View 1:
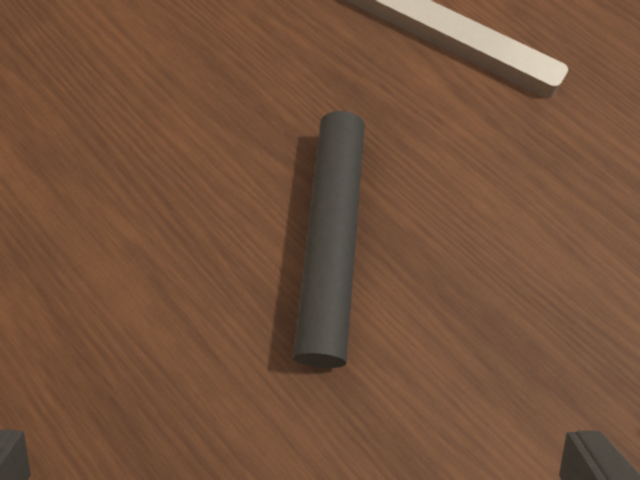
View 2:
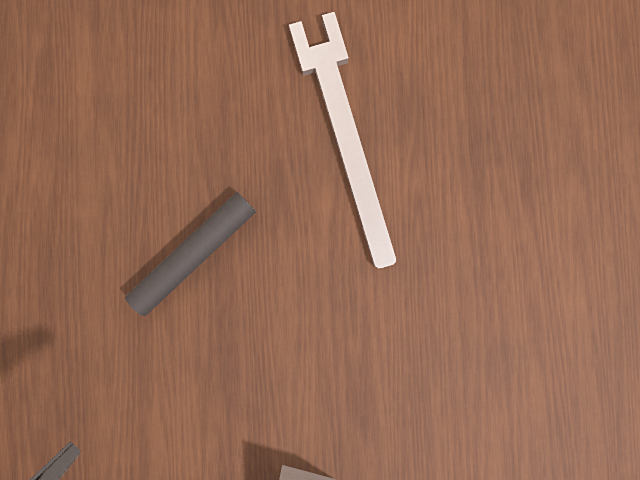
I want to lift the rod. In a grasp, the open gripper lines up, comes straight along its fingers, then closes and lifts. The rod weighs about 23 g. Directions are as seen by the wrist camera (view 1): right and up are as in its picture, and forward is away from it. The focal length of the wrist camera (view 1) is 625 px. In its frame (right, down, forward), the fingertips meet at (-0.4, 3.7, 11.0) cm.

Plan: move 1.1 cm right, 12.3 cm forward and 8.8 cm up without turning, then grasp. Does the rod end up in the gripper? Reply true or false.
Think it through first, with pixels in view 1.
Open fingertips: (211, 101) and (463, 106)
Their height above the table: 3.0 cm
Way in: clear.
Between the pads: nothing. They close 1.2 cm to the side of it.
Answer: false

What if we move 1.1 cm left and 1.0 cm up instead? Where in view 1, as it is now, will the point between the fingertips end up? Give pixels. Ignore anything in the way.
(236, 396)

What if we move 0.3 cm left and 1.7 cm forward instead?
(286, 423)
